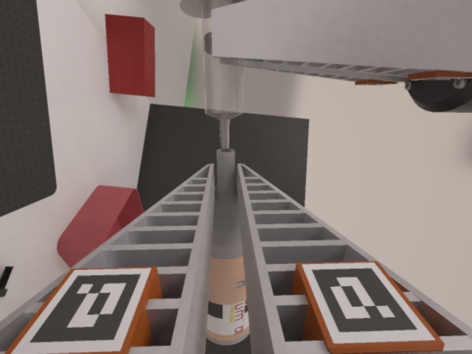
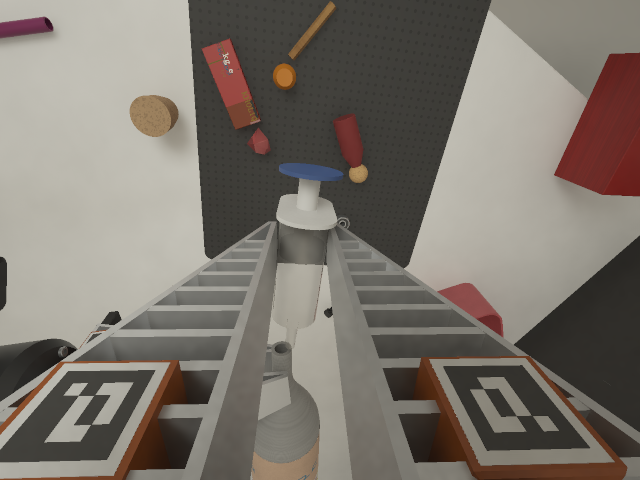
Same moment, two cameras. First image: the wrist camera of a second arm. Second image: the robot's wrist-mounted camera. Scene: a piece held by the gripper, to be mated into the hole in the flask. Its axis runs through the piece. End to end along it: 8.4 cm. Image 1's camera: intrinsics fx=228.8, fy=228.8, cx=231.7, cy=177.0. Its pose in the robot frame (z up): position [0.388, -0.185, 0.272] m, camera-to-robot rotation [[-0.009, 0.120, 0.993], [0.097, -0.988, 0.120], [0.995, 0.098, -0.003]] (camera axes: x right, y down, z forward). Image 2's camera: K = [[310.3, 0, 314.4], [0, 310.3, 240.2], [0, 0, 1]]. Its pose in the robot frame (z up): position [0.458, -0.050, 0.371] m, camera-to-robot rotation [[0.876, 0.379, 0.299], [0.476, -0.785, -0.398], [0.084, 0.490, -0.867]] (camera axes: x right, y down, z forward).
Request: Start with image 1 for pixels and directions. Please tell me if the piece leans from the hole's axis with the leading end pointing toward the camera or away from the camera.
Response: toward

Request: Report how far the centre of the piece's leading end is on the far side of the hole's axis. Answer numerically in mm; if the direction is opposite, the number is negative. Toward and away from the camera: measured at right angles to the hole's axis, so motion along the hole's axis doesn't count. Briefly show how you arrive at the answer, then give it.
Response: Image 1: leading end at (225, 148), hole at (225, 150)
Image 2: leading end at (289, 346), hole at (281, 348)
Let g be the gap along the axis, d the offset away from image 1's camera, and s the offset to the right in image 1
s ≈ -0.5 mm
In image 1 it looks 1.3 mm out along the axis: 0.97 g + 0.23 d = 1.3
In image 2 it looks 4.0 mm across the axis (right is positive): 1.0 d + 0.03 s = 4.0
Solving: g = 0.4 mm, d = 4.0 mm
=> 4.0

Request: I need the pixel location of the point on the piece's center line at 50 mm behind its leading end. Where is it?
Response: (222, 47)

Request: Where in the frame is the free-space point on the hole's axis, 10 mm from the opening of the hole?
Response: (225, 131)

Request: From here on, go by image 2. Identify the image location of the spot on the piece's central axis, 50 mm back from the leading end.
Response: (301, 251)

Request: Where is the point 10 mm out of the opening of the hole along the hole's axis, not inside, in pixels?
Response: (280, 331)

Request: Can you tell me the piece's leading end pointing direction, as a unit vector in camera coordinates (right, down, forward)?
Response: [-0.13, 0.92, 0.38]

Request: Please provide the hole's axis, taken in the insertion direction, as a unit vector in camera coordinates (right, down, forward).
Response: [-0.02, 0.91, 0.41]

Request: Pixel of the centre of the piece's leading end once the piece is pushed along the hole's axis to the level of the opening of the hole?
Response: (289, 346)

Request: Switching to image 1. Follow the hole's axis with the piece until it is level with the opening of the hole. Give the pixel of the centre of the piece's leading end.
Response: (225, 148)

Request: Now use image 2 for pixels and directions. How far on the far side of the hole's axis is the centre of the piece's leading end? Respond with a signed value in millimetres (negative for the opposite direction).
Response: 0.7
